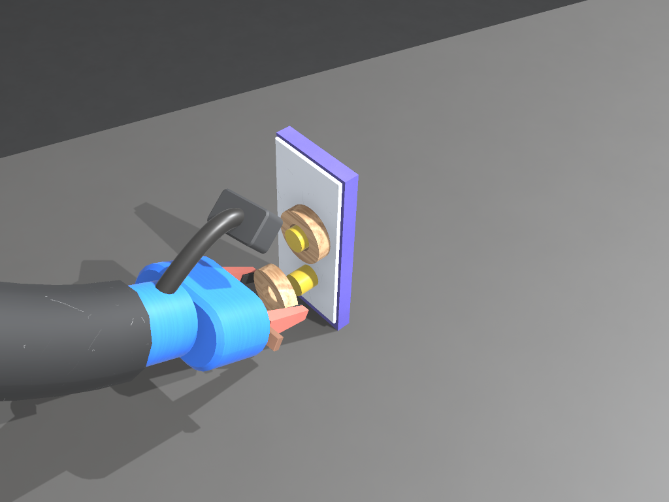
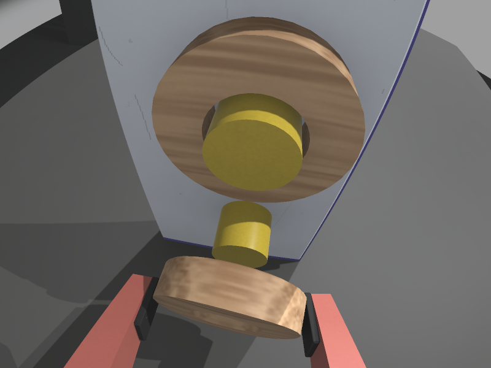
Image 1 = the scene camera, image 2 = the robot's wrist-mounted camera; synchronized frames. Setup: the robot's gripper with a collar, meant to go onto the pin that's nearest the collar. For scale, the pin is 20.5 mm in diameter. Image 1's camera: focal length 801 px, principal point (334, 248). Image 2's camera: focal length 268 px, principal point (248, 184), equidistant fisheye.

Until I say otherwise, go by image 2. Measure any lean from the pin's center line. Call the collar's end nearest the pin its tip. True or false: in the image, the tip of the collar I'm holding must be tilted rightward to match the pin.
False
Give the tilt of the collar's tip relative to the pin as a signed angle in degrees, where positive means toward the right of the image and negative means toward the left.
+5°
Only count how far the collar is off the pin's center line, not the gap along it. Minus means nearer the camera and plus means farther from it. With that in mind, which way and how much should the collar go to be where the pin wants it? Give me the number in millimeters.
+4.3 mm
